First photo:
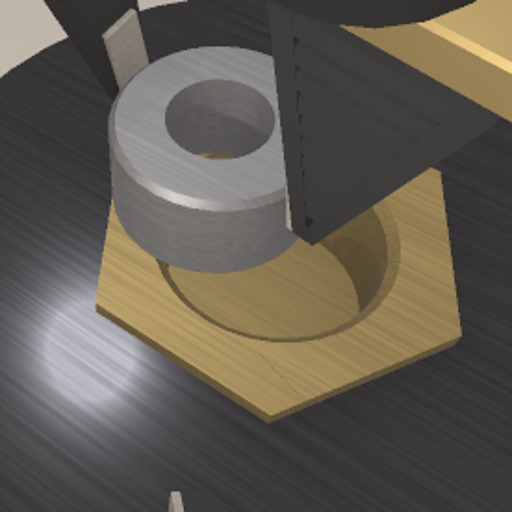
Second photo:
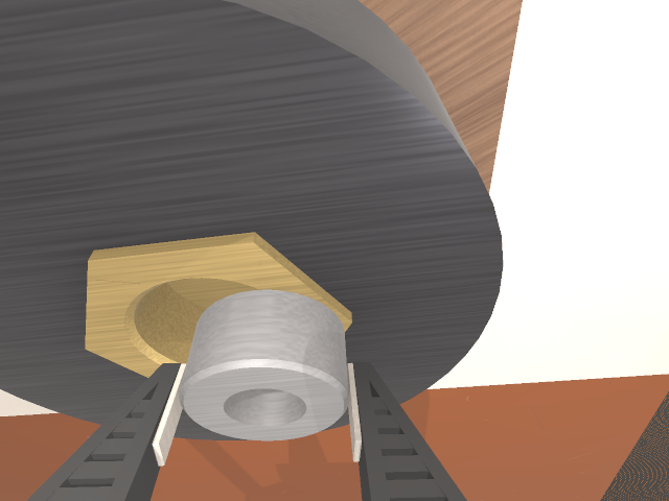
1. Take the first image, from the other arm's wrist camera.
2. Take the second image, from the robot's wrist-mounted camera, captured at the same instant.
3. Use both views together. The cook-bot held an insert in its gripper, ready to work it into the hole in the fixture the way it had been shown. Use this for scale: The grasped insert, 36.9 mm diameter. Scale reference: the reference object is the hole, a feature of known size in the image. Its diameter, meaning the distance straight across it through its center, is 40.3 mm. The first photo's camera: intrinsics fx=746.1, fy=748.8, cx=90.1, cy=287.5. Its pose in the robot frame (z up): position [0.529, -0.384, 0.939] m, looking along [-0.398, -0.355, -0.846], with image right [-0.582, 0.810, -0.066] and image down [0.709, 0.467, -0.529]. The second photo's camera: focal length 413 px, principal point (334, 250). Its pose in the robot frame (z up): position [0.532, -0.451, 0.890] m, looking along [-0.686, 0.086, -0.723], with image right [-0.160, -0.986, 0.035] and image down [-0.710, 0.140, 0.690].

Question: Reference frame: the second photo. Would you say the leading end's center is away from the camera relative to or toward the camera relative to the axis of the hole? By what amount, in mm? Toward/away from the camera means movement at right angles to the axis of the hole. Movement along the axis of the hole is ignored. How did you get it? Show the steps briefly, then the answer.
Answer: The second photo: leading end at (271, 337), hole at (216, 336)
The first photo: leading end at (211, 190), hole at (274, 234)
Let g be the gap along the axis, d the offset away from the second photo's camera, and s the offset to the right in the second photo
s ≈ 13.8 mm
In the second photo it looks -1.5 mm out along the axis: 0.83 g + 0.55 d - 0.04 s = -1.5
In the first photo it looks -13.0 mm across the axis (right is positive): 0.65 d - 0.76 s = -13.0
Solving: g = 1.4 mm, d = -3.9 mm
=> Toward, 3.9 mm
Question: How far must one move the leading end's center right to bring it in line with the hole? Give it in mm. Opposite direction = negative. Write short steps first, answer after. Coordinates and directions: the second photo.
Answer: Leading end at (271, 337), hole at (216, 336)
Gap along the axis ≈ 1.4 mm
Pushed straight in, it lands at (272, 333)
Its miss has a component of 55.1 px right
Scale that way ≈ 4.0 px/mm
Offset = 55.1 / 4.0 = 13.8 mm
=> -13.8
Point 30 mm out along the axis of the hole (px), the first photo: (303, 113)
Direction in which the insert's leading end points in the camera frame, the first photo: [0.07, 0.53, 0.85]
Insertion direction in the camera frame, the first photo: [0.07, 0.53, 0.85]
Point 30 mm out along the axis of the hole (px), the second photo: (190, 460)
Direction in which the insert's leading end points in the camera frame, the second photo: [-0.03, -0.69, 0.72]
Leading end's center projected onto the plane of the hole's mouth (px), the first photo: (211, 194)
